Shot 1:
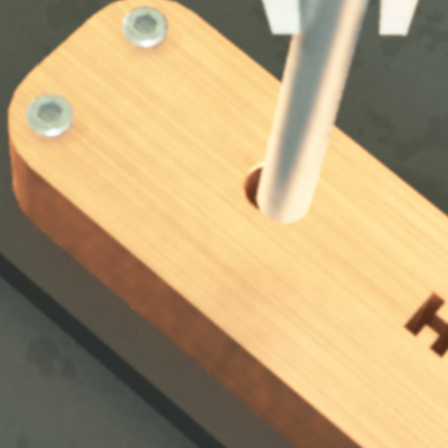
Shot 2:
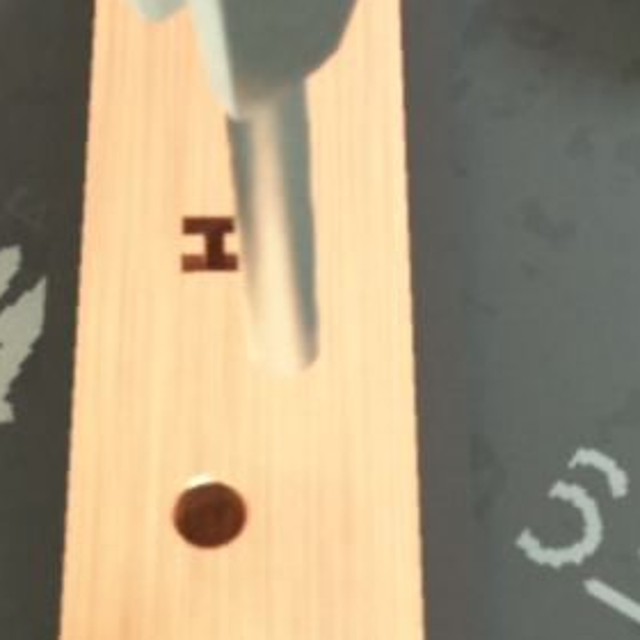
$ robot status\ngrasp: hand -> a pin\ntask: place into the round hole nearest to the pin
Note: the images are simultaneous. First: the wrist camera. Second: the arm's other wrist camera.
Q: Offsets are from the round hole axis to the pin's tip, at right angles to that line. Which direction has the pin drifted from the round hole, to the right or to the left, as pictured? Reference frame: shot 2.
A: It has drifted to the right.
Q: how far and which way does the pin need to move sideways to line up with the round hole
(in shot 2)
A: 6 mm left
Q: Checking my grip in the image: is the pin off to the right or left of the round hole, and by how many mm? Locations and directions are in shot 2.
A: Right, 6 mm
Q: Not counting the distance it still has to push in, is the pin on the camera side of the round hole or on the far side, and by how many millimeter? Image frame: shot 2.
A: On the far side, 5 mm.
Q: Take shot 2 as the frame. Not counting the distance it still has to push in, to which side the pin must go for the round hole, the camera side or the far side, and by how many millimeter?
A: To the camera side, 5 mm.
